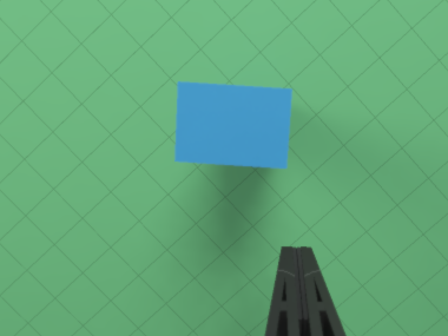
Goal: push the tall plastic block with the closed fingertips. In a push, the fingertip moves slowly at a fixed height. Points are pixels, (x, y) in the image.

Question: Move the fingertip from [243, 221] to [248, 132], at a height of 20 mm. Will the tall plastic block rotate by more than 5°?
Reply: No.
